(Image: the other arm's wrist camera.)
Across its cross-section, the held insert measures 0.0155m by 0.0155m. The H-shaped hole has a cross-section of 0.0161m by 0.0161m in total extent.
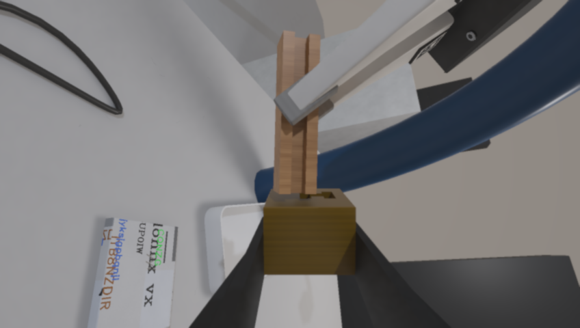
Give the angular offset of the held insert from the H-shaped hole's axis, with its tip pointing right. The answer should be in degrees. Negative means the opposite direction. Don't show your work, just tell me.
-2

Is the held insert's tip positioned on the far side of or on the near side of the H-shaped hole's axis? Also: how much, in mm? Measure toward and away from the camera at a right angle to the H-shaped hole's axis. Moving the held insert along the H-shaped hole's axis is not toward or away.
Hard to tell from this view: probably between 19 mm to the near side and 9 mm to the near side. I'd look again from closer, or from another side.

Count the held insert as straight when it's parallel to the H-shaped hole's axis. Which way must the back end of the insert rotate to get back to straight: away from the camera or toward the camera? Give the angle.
Toward the camera, 6°

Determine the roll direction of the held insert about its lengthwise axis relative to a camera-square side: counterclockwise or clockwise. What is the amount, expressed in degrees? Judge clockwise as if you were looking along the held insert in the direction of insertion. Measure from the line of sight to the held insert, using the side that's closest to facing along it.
13 deg counterclockwise

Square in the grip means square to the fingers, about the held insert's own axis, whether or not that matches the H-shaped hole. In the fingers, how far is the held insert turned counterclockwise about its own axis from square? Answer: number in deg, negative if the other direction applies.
17

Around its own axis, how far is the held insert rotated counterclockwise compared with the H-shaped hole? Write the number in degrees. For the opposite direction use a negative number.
13
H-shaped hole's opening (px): (316, 194)
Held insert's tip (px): (293, 192)
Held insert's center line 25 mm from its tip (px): (295, 134)
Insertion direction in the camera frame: [0.01, 1.00, 0.10]
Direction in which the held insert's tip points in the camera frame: [-0.03, 1.00, 0.00]
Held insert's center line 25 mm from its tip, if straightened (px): (293, 134)
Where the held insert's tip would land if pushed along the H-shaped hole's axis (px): (293, 199)
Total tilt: 6 deg
